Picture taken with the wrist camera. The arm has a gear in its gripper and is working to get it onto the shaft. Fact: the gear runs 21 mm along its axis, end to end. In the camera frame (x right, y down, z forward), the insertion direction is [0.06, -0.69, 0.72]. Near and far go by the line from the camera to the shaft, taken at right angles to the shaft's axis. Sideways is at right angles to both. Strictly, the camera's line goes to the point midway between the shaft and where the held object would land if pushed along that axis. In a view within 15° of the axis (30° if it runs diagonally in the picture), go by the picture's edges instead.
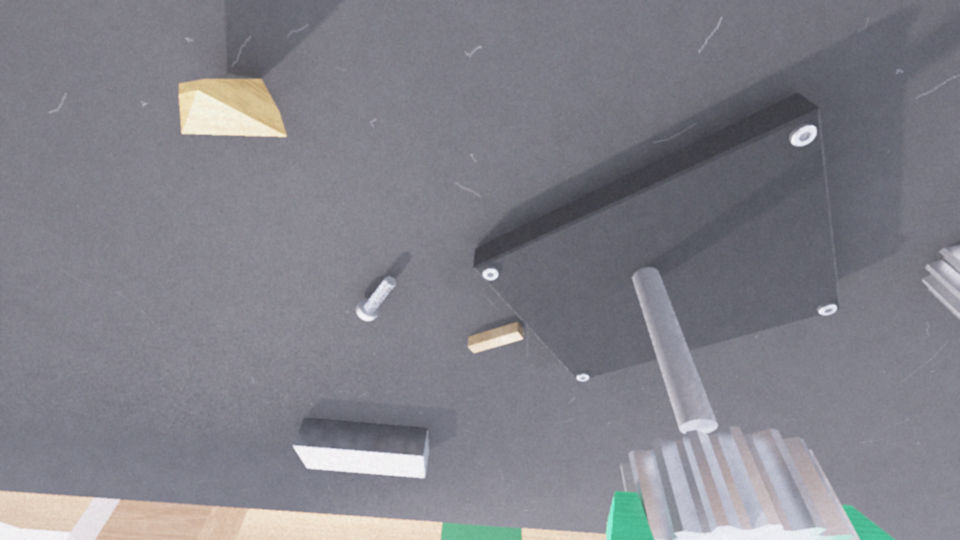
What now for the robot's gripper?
It's lined up and straight, so guide it straight on.
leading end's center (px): [709, 464]
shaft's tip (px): [698, 427]
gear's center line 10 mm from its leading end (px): [723, 504]
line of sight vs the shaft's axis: 67°
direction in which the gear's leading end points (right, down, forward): [0.06, -0.69, 0.72]
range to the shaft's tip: 14.5 cm
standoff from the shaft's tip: 11 mm
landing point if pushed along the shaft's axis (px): [696, 427]
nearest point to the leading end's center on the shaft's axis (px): [711, 465]
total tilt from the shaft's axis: 0°
